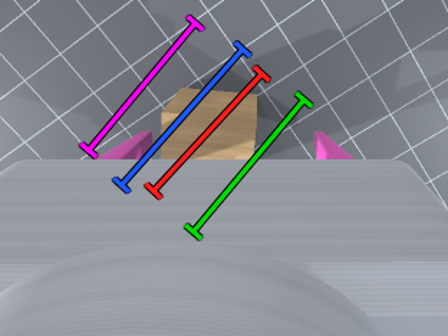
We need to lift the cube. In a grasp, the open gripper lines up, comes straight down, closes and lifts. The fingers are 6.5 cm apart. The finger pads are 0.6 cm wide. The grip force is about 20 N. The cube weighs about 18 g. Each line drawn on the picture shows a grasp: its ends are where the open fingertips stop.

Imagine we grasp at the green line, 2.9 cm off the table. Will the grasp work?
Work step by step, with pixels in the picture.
Open fingertips: [193, 231] and [303, 99]
Way in: clear.
The fingers overlap it by 0.3 cm from their tips.
They meet a corner or a slope.
That's too steep for friction to hold.
Answer: No
